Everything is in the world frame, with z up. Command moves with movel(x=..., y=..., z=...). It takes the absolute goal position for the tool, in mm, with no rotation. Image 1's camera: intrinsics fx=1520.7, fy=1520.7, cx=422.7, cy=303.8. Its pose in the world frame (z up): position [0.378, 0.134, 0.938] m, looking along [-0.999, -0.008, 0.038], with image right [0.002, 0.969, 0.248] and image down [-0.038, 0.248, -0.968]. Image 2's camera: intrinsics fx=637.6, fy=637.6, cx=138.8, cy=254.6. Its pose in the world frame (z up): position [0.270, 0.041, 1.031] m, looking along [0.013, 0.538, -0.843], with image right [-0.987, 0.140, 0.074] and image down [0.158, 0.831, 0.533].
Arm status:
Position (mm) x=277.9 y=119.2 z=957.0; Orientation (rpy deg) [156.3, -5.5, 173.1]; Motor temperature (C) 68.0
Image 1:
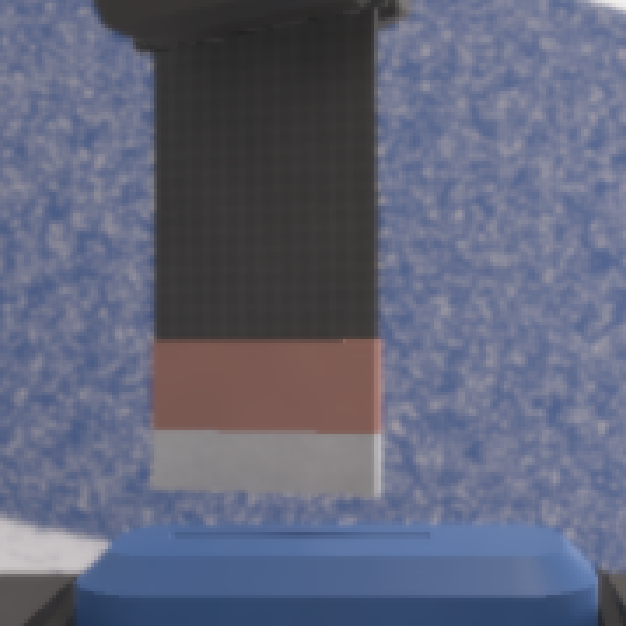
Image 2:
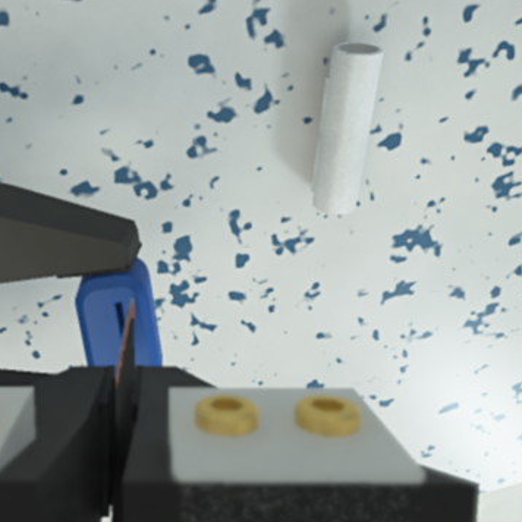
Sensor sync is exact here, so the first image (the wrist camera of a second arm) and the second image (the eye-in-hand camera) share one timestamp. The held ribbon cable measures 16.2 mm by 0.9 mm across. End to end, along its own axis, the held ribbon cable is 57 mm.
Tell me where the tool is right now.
x=277.9 y=119.2 z=957.0
